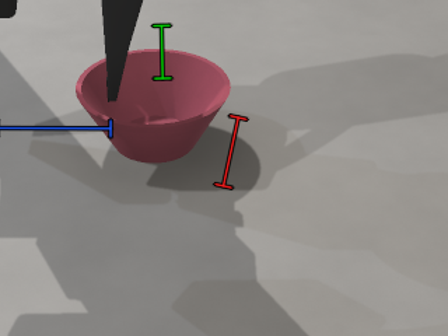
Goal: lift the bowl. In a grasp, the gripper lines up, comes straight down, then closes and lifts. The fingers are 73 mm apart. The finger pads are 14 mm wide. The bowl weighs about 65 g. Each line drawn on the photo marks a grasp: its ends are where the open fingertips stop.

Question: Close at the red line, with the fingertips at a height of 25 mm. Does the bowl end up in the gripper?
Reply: No.
